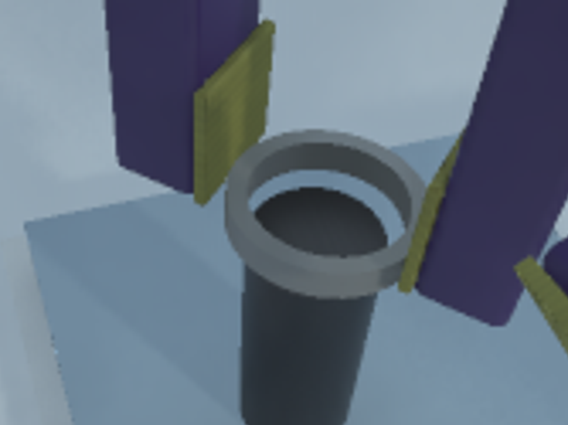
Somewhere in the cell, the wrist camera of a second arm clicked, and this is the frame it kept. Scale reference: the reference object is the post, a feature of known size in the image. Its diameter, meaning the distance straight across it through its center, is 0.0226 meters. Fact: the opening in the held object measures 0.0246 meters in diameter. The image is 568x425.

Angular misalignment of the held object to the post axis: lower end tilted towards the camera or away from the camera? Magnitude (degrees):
towards, 5°
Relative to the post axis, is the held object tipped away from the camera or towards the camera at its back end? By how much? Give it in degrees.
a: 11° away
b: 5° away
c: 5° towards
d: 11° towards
b
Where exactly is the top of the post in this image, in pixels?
(316, 240)
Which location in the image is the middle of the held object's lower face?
(324, 223)
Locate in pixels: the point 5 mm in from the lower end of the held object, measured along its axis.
(329, 198)
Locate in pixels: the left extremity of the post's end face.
(244, 230)
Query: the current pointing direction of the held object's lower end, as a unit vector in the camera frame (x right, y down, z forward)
[-0.09, 0.56, 0.83]
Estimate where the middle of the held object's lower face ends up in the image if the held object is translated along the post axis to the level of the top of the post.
(322, 240)
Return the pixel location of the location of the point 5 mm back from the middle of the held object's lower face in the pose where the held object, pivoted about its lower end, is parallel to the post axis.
(328, 200)
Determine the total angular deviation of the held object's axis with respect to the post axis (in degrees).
6°
